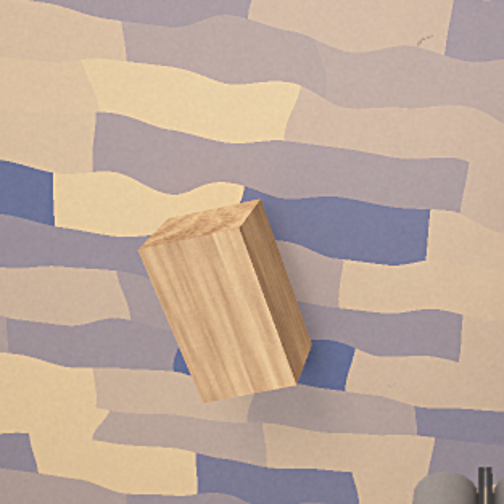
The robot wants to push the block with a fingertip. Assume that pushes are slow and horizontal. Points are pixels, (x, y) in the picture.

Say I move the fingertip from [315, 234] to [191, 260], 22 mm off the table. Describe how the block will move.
It slides, and turns counterclockwise by about 45° (seen from above).

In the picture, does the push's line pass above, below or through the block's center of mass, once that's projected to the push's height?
Above it

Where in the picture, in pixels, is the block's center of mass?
[231, 300]
